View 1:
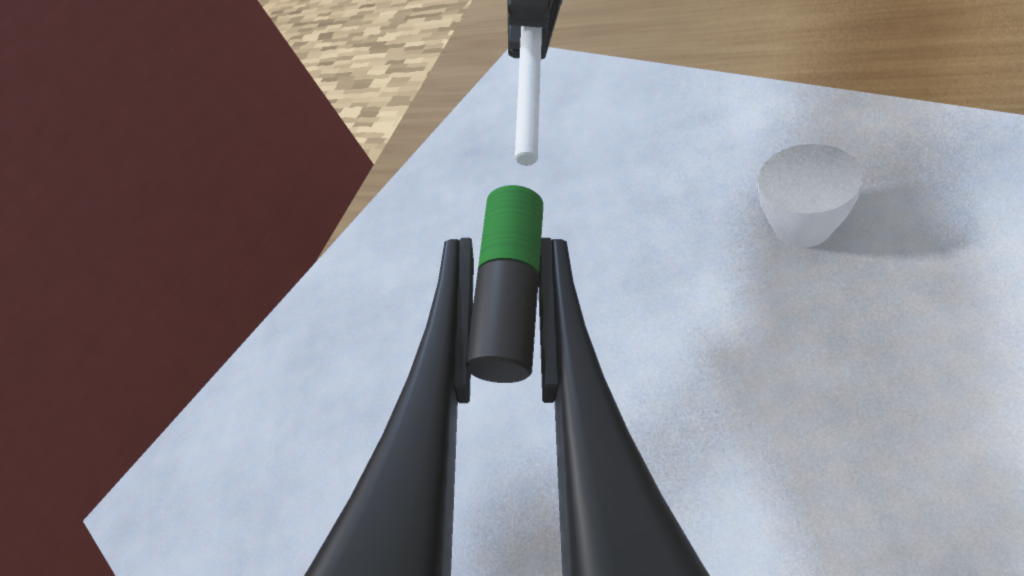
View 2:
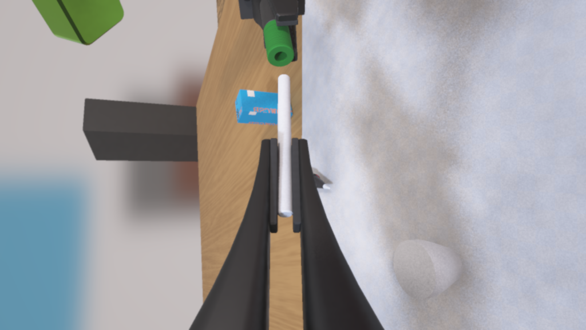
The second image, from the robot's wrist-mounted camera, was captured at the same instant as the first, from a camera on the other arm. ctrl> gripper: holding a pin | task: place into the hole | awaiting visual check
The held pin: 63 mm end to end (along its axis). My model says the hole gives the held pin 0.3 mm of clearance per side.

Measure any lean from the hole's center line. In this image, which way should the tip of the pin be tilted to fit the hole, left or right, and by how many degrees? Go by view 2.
Left, 6.6 degrees

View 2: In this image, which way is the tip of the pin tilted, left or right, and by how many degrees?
Right, 6.6 degrees

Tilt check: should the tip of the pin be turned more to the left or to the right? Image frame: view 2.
left

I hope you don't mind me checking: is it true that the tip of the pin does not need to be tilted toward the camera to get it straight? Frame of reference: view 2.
No

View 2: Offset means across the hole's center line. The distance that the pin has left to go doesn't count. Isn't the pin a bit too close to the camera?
No

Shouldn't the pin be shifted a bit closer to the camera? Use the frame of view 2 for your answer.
Yes

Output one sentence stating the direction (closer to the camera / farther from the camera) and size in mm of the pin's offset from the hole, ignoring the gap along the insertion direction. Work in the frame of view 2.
The pin is 1.5 mm farther from the camera.
